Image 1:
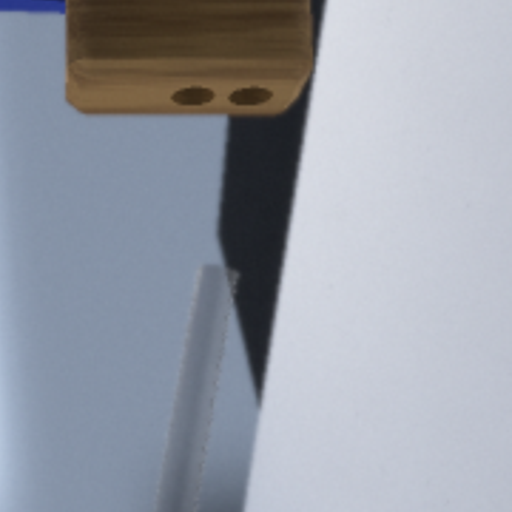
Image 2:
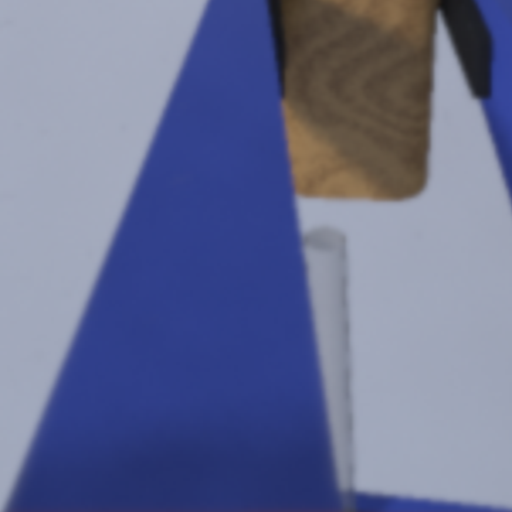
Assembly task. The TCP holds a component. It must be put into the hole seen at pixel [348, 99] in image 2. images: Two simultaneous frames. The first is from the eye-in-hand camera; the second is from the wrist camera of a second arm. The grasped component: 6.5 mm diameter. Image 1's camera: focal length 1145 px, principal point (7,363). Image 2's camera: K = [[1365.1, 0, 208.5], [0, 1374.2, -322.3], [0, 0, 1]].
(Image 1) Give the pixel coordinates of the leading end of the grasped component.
(217,271)
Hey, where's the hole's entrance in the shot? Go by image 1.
(193,96)
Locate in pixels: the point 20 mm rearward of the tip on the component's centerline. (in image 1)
(196,388)
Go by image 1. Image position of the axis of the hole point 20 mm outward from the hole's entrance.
(195,211)
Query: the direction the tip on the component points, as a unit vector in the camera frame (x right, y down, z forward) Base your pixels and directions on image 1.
[0.21, -0.95, 0.23]
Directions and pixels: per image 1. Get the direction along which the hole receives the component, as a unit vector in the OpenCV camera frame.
[0.01, -0.98, 0.19]
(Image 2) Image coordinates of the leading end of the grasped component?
(324,238)
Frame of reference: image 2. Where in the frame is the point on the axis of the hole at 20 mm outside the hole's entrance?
(345,210)
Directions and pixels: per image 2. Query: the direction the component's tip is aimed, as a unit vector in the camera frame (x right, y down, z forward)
[-0.05, -0.98, -0.20]
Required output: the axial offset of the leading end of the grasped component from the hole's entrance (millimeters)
29 mm
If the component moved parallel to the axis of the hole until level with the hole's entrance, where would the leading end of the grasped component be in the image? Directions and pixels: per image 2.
(327,81)
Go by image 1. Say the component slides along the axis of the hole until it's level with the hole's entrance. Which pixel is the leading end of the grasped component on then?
(212,103)
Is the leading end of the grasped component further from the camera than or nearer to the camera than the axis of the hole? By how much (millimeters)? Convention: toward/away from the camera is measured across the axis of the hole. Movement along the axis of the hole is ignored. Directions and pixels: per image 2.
further, 4 mm
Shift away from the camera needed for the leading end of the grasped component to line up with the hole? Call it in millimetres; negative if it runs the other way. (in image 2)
-4
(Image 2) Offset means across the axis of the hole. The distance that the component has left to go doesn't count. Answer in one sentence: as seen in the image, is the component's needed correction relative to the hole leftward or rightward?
Its needed correction is rightward.
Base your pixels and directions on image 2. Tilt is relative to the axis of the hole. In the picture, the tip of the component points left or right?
left
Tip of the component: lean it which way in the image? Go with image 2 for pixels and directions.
Right
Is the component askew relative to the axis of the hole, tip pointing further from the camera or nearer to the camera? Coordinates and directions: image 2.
further
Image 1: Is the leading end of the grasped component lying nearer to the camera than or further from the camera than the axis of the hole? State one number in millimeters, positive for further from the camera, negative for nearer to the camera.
+3
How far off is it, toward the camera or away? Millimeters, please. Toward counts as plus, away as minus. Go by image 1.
-3 mm
